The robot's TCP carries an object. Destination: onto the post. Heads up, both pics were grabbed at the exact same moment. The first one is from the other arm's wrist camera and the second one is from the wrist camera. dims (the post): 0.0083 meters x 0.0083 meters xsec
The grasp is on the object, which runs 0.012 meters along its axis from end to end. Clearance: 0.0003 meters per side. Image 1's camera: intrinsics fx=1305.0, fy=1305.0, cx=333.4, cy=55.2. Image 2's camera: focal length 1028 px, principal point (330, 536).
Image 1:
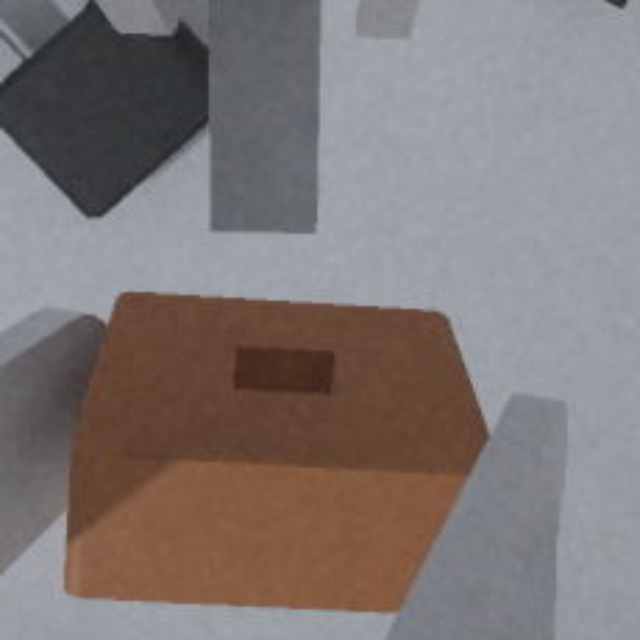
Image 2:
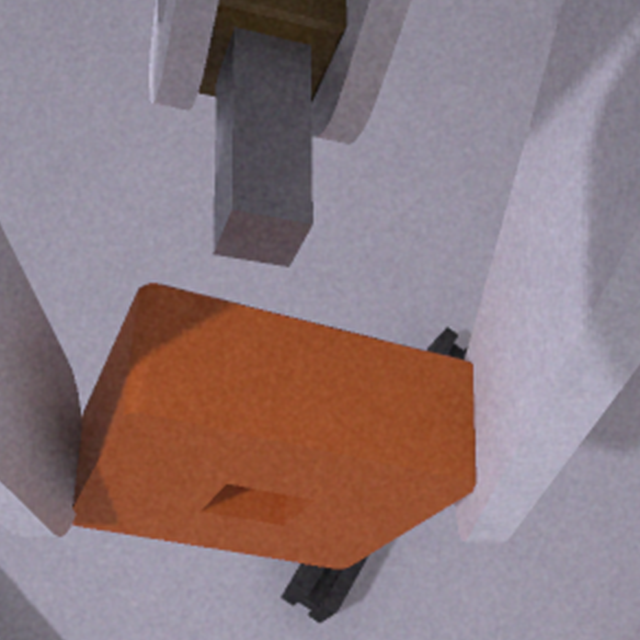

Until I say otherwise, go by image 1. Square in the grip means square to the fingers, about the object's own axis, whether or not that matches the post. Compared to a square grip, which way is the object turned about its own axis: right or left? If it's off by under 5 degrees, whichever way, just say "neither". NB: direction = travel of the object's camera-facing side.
right

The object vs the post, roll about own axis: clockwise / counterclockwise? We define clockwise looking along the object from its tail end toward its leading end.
clockwise

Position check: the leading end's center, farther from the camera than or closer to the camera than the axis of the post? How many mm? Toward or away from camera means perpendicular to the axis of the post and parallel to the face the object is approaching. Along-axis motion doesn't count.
farther, 4.3 mm

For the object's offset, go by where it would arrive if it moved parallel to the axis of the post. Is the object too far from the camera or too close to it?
Too far from the camera, by 4.3 mm.
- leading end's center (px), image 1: (286, 369)
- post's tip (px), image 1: (265, 216)
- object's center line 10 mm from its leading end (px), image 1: (277, 475)
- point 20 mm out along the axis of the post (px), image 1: (264, 445)
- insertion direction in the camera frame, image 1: [0.02, -0.98, -0.18]
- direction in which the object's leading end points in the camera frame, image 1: [0.09, -0.98, -0.18]
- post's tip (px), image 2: (261, 239)
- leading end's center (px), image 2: (265, 395)
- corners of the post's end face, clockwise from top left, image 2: (231, 209), (313, 224), (289, 267), (213, 254)
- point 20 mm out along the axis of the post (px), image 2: (261, 421)
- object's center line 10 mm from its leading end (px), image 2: (258, 487)
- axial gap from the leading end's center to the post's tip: 15.1 mm
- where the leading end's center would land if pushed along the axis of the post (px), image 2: (265, 264)
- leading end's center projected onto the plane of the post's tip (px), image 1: (287, 201)

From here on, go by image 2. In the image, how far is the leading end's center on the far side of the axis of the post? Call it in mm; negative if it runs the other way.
4.7

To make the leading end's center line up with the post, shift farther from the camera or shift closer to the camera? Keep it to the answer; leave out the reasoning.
closer
